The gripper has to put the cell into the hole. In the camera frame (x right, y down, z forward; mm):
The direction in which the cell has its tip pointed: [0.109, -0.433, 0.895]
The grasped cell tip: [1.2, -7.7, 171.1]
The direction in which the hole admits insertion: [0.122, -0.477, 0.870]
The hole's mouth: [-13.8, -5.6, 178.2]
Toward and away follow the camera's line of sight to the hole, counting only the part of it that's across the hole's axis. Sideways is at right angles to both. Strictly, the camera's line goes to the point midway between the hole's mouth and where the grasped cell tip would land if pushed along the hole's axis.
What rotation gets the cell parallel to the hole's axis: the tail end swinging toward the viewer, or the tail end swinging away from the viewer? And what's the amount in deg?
3.0 degrees away

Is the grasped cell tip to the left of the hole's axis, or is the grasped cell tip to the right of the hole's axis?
right

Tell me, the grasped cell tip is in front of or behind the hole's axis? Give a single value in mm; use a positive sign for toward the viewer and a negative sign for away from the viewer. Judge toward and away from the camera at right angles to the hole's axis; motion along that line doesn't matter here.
10
